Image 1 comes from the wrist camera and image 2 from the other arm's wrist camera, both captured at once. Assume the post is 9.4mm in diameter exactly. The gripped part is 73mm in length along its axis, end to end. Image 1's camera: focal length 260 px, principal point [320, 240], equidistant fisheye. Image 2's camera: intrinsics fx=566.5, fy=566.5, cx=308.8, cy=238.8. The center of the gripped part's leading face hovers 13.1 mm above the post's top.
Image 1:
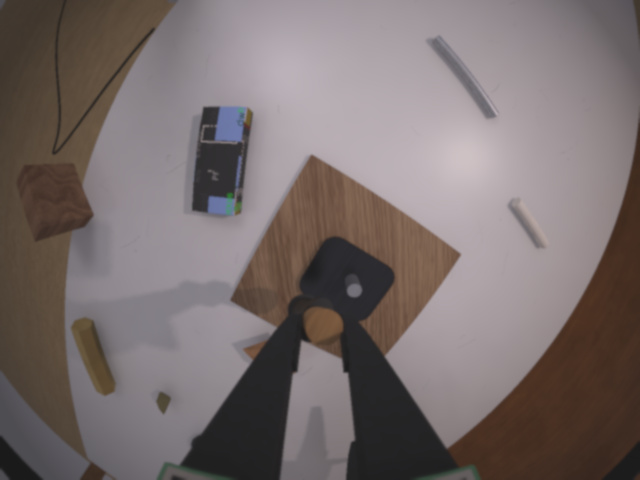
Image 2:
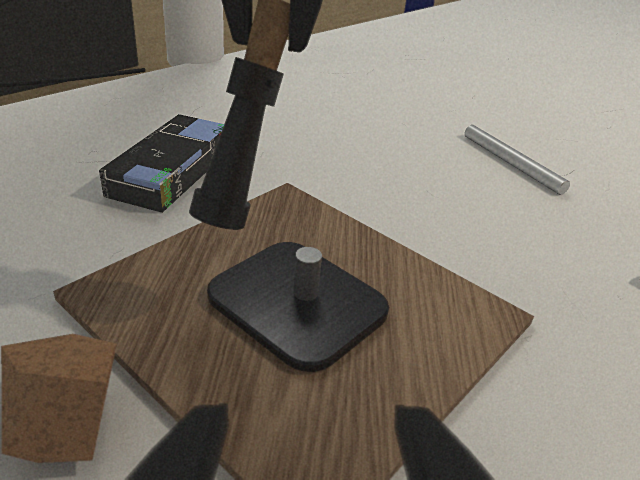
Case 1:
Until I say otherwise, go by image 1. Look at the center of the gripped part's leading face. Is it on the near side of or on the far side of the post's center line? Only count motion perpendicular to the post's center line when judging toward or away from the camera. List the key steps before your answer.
Image 1: leading end at [303, 310], post at [354, 290]
Image 2: leading end at [216, 219], post at [308, 254]
Let g be the gap along the axis, d the offset away from image 1's camera, and s the offset to the right in image 1
s ≈ -32.1 mm
In image 1 it looks 3.1 mm out along the axis: 0.42 g + 0.88 d + 0.21 s = 3.1
In image 2 it looks 9.3 mm out along the axis: 0.8 g - 0.6 d - 0.05 s = 9.3
Solving: g = 13.3 mm, d = 4.9 mm
Answer: Far side

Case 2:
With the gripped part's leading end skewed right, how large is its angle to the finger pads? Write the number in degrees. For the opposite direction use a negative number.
-9

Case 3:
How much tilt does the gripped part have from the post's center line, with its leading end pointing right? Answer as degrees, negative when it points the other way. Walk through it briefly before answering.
Leading end at [303, 310]
50 mm back along its center line: [314, 319]
If it were straight, that would be at [296, 363]
The difference has a component of 22.5 px right
At about 2.37 px/mm, that's 22.5 / 2.37 = 9.5 mm
Its tail end leans asin(9.5 / 50) = 11° that way, so its leading end points left
Answer: -11

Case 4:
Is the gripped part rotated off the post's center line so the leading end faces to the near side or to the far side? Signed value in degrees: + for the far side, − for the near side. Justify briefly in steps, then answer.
If it were straight, the gripped part would be seen about 29° from end-on
It's seen about 7° from end-on
Its tail end leans 29 - 7 = 22° to the near side, so its leading end points to the far side
Answer: 22

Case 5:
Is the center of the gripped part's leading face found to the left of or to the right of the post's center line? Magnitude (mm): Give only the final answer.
32.1 mm left
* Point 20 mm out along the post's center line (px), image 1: [358, 304]
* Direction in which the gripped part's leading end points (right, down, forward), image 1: [-0.16, 0.19, 0.97]
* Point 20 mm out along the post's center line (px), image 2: [312, 207]
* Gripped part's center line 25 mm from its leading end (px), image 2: [236, 149]
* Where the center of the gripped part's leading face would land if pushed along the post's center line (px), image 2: [217, 250]
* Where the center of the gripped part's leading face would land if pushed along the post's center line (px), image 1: [304, 300]

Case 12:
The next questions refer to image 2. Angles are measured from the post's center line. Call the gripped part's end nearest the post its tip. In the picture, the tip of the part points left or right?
left
